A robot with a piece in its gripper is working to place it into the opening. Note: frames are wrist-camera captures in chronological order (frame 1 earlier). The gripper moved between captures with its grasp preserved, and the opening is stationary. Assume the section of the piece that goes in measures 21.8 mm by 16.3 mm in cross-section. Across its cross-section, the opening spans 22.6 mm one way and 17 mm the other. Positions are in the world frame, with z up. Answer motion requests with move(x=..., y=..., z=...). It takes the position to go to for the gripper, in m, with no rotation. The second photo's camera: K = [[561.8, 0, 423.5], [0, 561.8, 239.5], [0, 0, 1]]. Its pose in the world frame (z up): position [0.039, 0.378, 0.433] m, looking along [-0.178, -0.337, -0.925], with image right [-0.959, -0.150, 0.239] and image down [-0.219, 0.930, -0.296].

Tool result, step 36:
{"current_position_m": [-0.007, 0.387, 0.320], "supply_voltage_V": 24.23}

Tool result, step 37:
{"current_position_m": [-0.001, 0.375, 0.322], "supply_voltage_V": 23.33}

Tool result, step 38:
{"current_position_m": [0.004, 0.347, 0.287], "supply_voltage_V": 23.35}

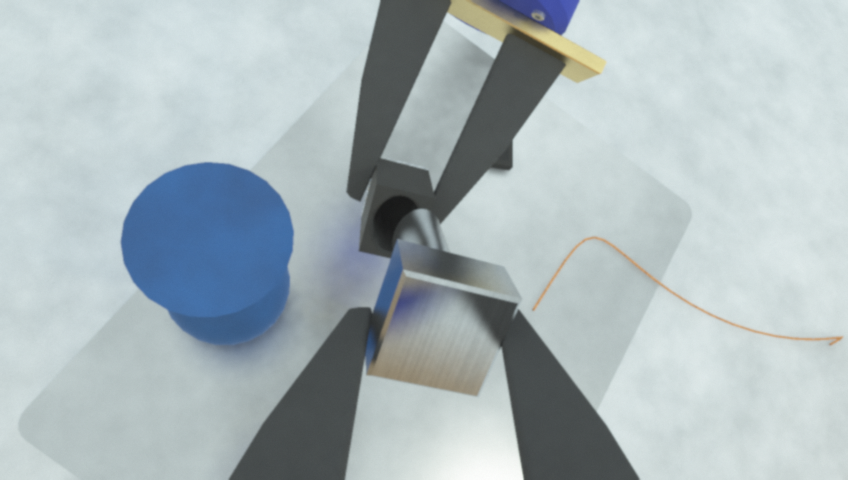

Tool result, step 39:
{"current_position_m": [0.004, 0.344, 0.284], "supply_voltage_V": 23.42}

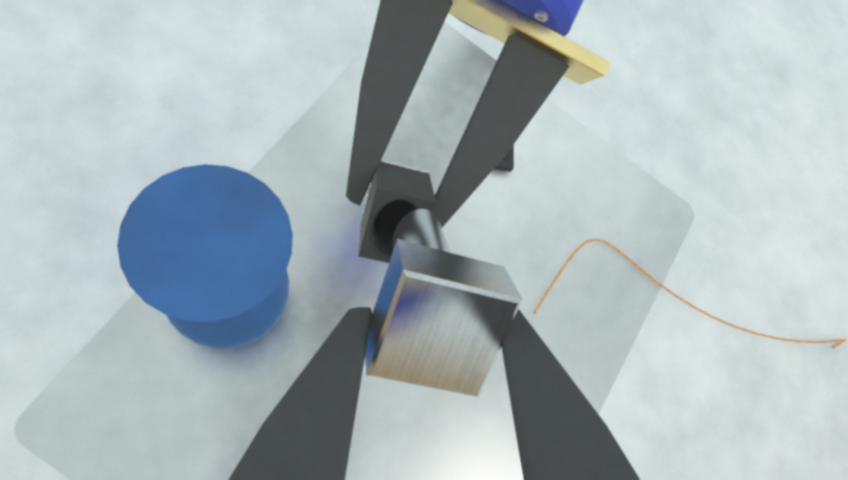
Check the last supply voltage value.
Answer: 23.42 V

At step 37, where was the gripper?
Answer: [-0.001, 0.375, 0.322]
